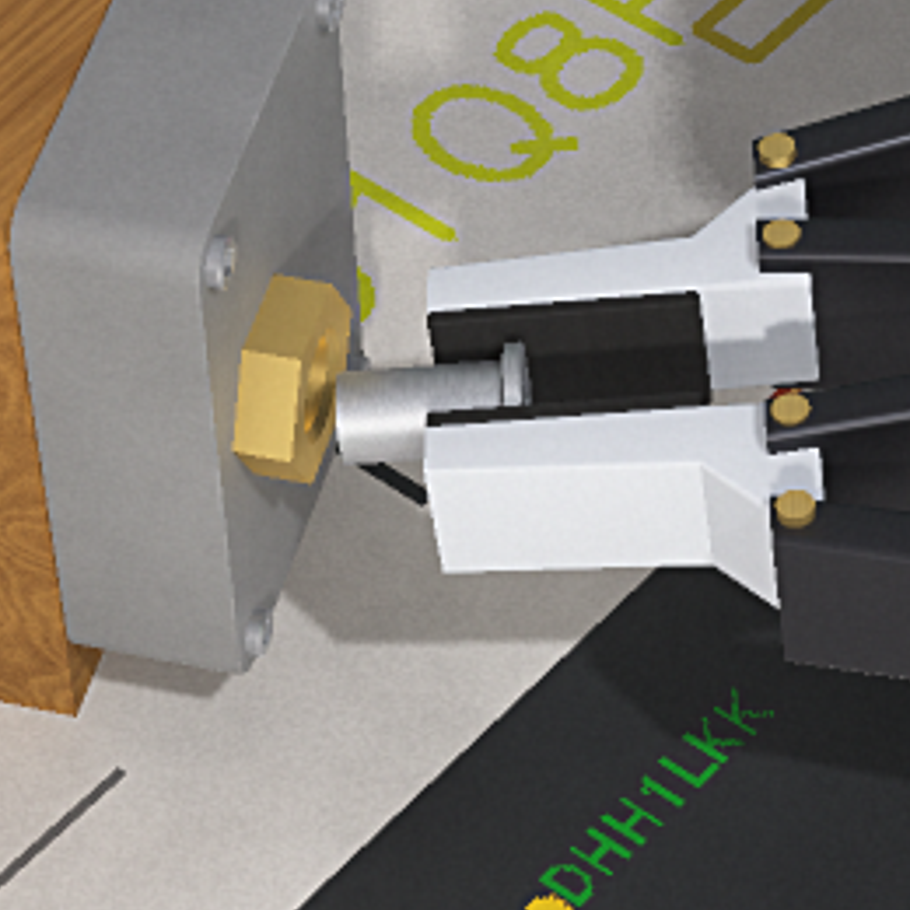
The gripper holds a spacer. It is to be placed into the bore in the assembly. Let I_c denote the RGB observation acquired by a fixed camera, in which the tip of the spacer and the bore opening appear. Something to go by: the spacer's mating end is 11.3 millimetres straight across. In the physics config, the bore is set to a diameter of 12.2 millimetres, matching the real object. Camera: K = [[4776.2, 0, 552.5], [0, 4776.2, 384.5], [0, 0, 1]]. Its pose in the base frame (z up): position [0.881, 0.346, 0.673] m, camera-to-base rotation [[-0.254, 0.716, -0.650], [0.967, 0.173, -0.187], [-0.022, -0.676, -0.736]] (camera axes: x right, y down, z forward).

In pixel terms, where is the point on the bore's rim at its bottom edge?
(312, 434)

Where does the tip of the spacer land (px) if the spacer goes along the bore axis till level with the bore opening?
(319, 414)

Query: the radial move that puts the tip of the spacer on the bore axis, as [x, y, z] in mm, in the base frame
[-1.7, 0.0, 3.5]

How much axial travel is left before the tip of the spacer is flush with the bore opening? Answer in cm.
0.29 cm

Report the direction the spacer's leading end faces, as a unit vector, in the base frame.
[0.26, -0.96, -0.09]

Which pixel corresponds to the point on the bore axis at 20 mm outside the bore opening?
(481, 413)

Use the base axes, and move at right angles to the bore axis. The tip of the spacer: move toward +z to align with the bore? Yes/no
Yes

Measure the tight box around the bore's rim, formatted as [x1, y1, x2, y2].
[307, 335, 336, 434]

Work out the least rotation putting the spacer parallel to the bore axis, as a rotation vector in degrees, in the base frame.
[-5, 0, -15]

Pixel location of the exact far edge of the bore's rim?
(333, 387)

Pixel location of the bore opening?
(321, 385)

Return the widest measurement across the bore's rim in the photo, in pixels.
100

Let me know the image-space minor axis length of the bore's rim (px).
23

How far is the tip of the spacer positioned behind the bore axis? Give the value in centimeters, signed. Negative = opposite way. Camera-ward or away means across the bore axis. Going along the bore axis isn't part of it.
0.15

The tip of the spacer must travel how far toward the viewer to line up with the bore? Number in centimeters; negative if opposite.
0.15

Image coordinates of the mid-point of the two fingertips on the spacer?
(435, 419)

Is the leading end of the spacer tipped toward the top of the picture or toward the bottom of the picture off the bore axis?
Down

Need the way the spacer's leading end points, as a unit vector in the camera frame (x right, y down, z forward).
[-0.99, 0.08, 0.08]

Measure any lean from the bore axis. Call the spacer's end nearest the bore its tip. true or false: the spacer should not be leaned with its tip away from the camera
false

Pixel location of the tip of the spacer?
(341, 418)
